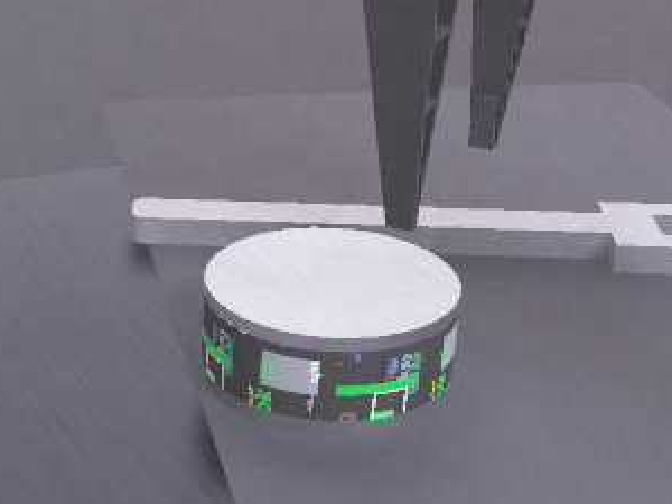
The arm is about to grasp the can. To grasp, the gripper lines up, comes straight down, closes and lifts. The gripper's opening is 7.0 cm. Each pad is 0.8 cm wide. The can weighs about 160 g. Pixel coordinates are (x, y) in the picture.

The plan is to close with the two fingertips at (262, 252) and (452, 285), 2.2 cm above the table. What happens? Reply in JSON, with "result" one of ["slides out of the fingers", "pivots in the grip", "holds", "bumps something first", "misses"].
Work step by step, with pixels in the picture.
Way in: clear.
The fingers overlap it by 1.3 cm from their tips.
They meet a corner or a slope.
That's too steep for friction to hold.
Answer: {"result": "slides out of the fingers"}
